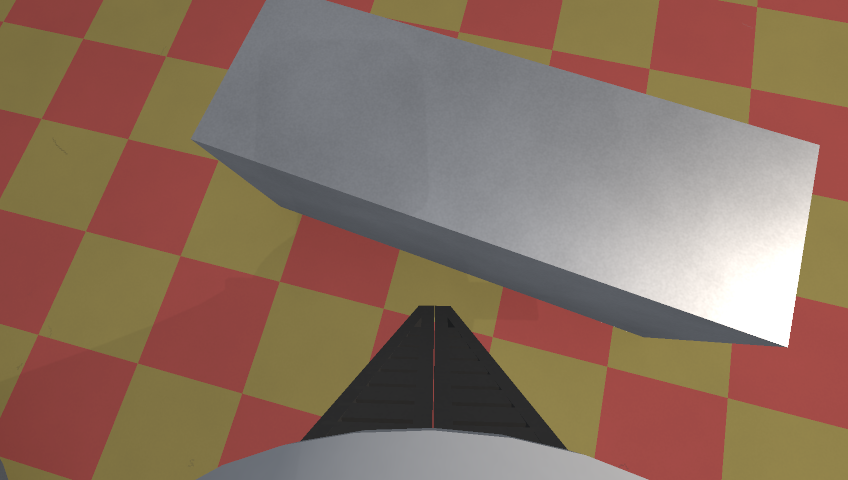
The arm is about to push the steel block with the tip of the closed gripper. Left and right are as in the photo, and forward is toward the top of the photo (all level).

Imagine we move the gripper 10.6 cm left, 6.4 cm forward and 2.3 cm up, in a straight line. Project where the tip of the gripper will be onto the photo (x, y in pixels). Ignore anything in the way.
(42, 77)

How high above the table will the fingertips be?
7.6 cm

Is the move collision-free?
Yes.

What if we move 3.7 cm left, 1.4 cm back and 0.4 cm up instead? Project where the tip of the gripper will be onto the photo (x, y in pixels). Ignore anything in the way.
(298, 371)

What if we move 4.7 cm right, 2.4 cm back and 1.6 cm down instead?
(586, 397)

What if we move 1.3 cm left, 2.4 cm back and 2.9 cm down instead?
(397, 388)

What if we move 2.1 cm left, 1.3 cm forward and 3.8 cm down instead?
(382, 285)

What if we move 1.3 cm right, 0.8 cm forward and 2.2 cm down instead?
(471, 295)

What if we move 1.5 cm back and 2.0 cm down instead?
(434, 365)
